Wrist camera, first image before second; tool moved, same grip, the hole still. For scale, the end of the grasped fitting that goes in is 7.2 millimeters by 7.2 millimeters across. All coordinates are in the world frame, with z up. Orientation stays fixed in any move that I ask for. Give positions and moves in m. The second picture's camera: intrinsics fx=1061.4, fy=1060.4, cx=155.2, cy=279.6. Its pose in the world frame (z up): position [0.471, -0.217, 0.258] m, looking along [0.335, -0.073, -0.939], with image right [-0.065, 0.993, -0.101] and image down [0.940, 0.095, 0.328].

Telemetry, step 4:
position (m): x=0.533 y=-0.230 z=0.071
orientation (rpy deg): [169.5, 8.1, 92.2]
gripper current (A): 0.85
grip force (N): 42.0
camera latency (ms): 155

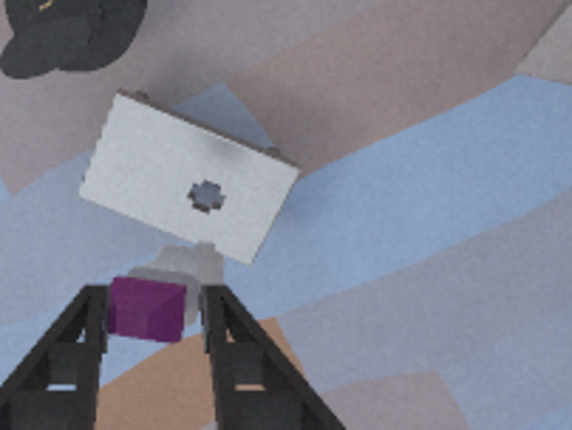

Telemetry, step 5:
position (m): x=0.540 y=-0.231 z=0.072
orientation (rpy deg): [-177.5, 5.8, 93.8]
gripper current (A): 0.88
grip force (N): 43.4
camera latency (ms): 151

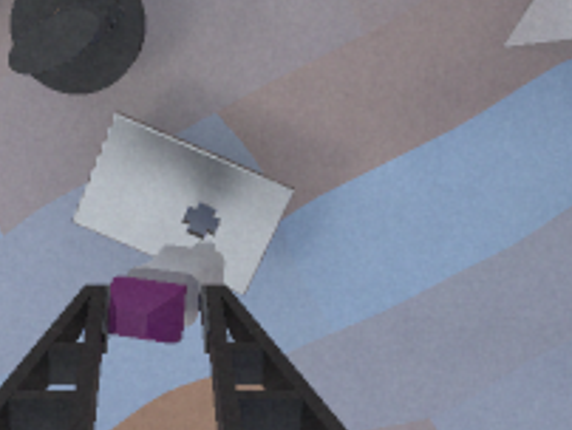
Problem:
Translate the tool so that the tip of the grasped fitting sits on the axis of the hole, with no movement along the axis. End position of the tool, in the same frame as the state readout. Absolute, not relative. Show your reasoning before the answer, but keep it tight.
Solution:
Now at x=0.540 y=-0.231 z=0.072
Move by x=0.000 y=-0.003 z=0.000
x: 0.540 + 0.000 = 0.540
y: -0.231 - 0.003 = -0.234
z: 0.072 + 0.000 = 0.072
Answer: x=0.540 y=-0.234 z=0.072

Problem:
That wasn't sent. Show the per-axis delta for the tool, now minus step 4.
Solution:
x=0.007 y=-0.001 z=0.001

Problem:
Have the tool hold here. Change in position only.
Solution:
x=0.000 y=0.000 z=0.000
